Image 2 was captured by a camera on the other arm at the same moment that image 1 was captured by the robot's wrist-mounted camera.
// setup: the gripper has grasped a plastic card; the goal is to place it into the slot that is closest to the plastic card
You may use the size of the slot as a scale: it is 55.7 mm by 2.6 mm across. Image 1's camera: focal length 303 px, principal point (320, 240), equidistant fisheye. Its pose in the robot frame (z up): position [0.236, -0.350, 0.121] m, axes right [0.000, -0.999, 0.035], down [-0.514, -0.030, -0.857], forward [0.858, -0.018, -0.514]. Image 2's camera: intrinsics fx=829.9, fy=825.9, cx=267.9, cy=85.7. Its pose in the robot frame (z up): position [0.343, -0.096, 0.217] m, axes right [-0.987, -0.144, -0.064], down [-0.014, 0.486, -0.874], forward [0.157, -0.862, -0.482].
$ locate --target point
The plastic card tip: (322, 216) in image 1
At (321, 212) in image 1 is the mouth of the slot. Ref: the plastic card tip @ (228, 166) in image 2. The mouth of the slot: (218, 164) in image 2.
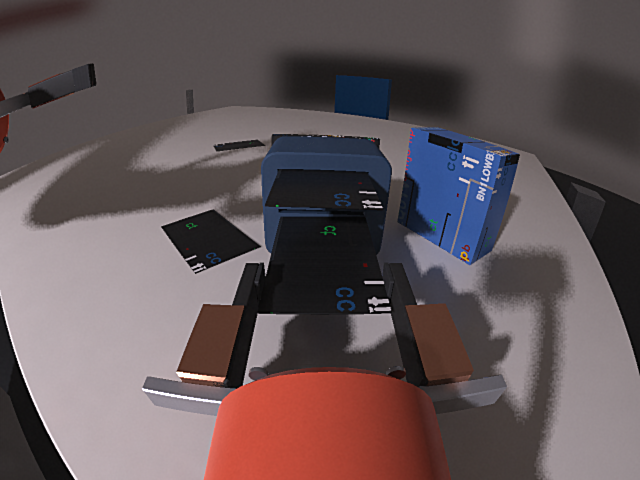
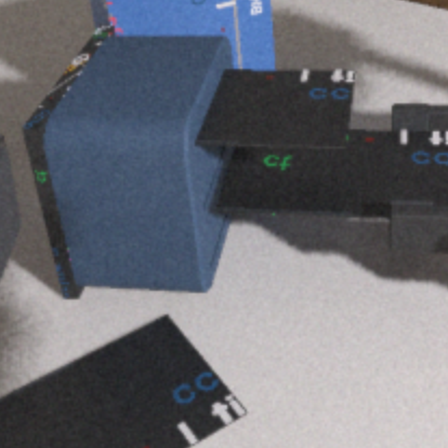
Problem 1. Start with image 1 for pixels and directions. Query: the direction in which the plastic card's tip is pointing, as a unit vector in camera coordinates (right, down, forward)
[0.00, -0.51, 0.86]

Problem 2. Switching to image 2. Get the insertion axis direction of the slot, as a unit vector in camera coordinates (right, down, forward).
[-0.99, -0.01, 0.16]

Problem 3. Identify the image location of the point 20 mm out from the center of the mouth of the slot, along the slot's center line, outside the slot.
(269, 166)

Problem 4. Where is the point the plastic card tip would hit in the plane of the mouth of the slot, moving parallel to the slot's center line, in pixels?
(219, 166)

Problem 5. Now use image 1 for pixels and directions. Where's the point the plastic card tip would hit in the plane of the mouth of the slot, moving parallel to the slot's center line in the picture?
(322, 214)

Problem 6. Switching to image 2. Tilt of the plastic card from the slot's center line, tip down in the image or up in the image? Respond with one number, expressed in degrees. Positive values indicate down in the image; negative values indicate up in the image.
0

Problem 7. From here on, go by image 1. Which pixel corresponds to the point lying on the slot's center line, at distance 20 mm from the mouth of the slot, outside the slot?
(321, 226)

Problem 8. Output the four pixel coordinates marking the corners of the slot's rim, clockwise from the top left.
(278, 209), (364, 211), (364, 215), (278, 212)

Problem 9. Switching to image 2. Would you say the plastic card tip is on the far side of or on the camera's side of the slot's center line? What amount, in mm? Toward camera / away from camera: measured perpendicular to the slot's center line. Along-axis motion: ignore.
1.6 mm to the far side

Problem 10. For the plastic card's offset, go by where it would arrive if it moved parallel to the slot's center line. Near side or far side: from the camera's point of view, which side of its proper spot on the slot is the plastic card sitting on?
Far side

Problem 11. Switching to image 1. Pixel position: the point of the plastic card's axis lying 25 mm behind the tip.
(323, 236)

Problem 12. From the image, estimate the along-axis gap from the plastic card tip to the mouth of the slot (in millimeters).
3.8

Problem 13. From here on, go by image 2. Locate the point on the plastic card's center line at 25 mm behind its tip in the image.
(293, 168)
